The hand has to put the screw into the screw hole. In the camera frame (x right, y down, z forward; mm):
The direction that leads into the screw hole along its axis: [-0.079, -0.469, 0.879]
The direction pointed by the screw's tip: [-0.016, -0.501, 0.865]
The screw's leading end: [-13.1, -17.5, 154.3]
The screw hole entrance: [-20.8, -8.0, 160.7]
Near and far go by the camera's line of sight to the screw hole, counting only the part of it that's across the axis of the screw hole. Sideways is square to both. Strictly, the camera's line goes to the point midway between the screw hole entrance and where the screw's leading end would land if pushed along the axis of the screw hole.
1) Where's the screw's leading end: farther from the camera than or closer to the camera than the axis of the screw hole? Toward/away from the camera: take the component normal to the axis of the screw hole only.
closer

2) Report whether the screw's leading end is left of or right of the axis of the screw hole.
right

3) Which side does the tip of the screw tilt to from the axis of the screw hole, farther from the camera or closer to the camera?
closer

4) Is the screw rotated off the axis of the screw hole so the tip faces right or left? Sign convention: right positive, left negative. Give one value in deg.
3
